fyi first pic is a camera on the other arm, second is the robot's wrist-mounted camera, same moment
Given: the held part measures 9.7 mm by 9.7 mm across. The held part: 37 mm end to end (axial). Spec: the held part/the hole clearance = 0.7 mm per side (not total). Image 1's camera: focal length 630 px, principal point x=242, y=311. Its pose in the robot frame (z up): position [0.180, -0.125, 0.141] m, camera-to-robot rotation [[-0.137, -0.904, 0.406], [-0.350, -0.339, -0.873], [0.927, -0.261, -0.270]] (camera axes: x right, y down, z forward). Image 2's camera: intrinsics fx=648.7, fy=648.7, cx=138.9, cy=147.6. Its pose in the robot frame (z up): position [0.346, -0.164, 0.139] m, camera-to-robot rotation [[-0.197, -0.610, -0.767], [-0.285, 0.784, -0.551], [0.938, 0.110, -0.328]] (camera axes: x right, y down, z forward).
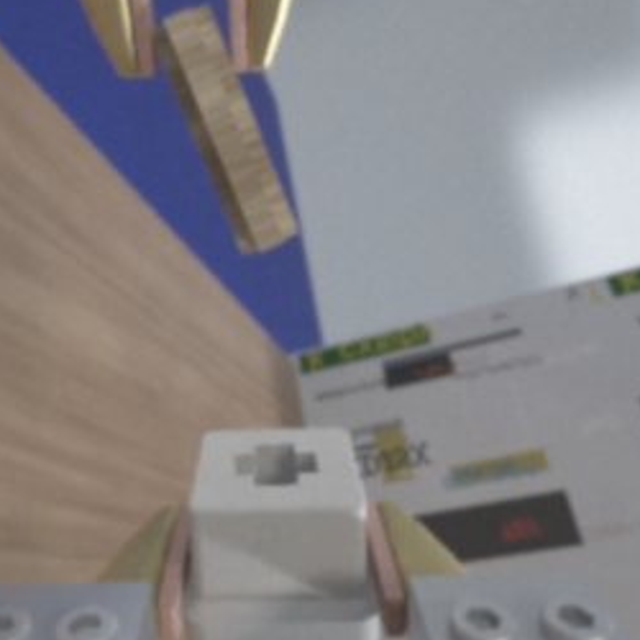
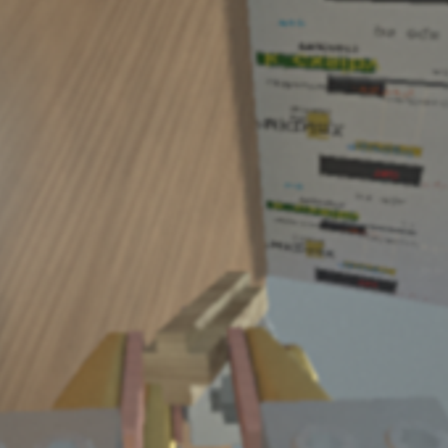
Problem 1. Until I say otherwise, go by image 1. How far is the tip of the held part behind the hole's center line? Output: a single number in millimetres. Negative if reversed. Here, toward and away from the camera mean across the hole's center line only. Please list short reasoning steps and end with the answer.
Image 1: tip at x=269, y=241, hole at x=275, y=463
Image 2: tip at x=240, y=297, hole at x=234, y=399
Let g be the gap along the axis, d the offset away from image 1's camera, and s the offset to the right in image 1
s ≈ 0.4 mm
In image 1 it looks 35.7 mm out along the axis: 0.88 g + 0.48 d = 35.7
In image 2 it looks -16.9 mm out along the axis: 0.37 g - 0.91 d + 0.16 s = -16.9
Solving: g = 24.9 mm, d = 28.8 mm
Final answer: 28.8
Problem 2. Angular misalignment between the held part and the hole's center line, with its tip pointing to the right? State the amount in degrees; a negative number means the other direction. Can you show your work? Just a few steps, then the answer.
Tip at x=269, y=241
30 mm back along its center line: x=196, y=62
If it were straight, that would be at x=262, y=47
The difference has a component of 66.7 px to the left
At about 6.49 px/mm, that's 66.7 / 6.49 = 10.3 mm
Its tail end leans asin(10.3 / 30) = 20° that way, so its tip points to the right
Final answer: 20
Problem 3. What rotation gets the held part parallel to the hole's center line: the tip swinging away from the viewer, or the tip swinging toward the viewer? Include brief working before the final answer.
If it were straight, the held part would be seen about 81° from end-on
It's seen about 80° from end-on
Its tail end leans 81 - 80 = 1° toward the viewer, so its tip points away from the viewer
Final answer: toward
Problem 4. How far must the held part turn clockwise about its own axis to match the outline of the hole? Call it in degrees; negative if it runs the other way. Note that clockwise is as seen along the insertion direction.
3
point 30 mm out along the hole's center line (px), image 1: x=266, y=236
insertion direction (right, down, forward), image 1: [0.05, 0.97, 0.26]
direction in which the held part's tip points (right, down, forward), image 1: [0.39, 0.89, 0.25]
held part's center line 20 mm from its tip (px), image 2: x=209, y=330
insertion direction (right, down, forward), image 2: [0.05, 0.00, 1.00]
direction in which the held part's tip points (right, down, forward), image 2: [0.39, -0.05, 0.92]
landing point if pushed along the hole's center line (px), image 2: x=229, y=271
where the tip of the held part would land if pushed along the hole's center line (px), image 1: x=274, y=383
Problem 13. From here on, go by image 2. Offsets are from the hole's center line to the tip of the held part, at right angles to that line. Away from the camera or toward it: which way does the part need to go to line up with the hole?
away
